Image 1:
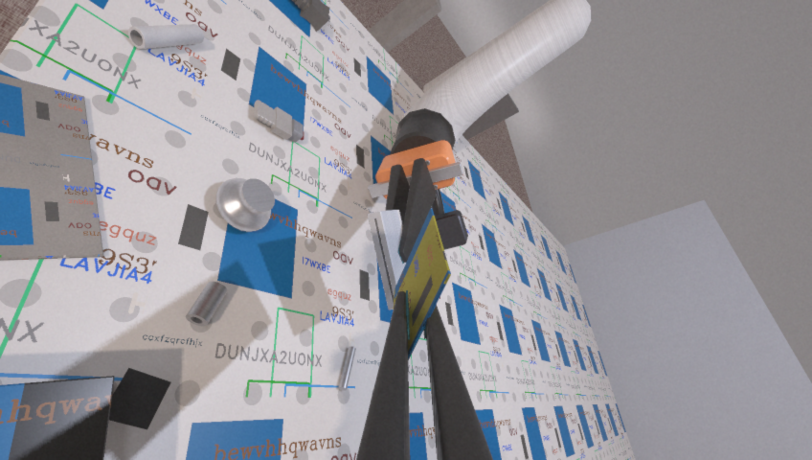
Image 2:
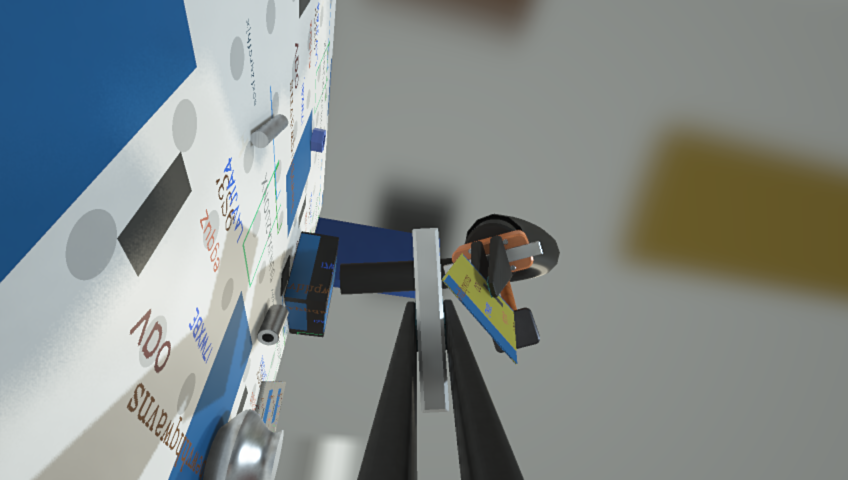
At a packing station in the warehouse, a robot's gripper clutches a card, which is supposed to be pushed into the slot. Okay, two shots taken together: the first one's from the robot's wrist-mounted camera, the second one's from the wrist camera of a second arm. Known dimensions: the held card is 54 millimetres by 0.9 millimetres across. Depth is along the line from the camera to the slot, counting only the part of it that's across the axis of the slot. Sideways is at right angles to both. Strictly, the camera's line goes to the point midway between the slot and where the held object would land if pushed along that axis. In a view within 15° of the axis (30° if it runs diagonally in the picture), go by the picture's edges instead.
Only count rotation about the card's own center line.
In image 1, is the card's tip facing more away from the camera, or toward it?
Away
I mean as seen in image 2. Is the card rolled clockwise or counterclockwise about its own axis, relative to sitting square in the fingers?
Counterclockwise
